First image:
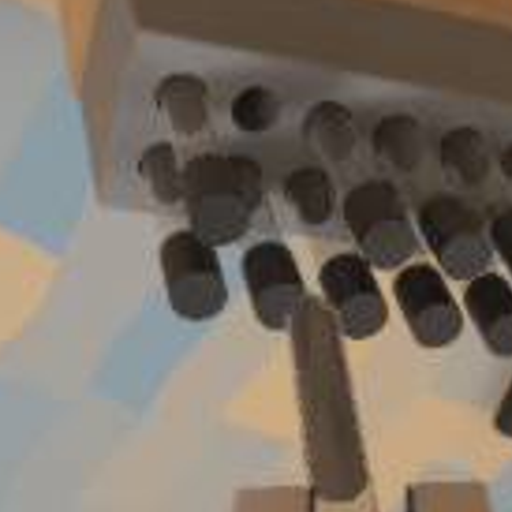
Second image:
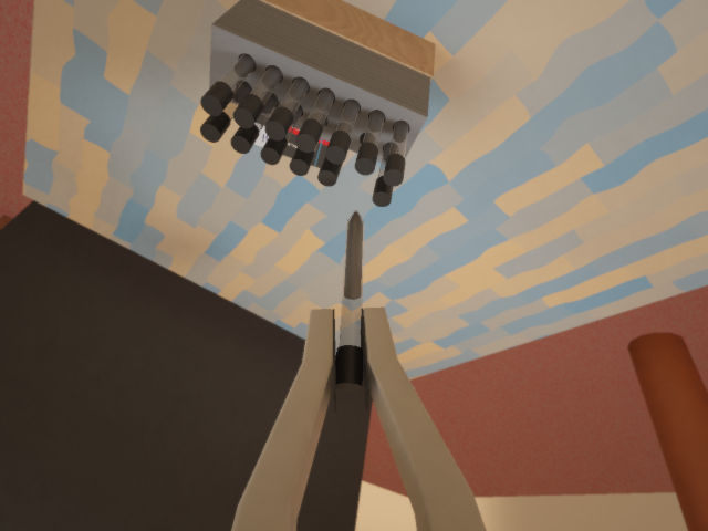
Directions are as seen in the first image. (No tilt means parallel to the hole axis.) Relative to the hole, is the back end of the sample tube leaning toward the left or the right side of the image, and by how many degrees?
Toward the left side, 6 degrees
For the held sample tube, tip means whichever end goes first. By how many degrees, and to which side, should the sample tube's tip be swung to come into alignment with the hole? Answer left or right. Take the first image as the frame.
6 degrees, left
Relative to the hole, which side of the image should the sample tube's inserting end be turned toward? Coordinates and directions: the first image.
Left
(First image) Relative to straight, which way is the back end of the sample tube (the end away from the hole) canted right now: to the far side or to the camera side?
Camera side
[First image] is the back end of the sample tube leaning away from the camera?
no
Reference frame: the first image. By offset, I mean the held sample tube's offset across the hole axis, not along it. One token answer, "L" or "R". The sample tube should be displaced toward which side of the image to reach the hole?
R
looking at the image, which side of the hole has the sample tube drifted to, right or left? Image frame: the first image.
left
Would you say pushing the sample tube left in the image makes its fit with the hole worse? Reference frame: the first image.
Yes
